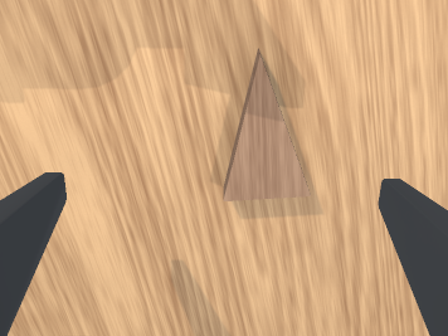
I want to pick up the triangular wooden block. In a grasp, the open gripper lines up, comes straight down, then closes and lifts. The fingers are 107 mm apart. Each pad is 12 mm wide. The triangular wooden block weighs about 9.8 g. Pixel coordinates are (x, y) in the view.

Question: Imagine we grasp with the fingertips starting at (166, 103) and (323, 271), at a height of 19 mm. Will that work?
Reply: No.
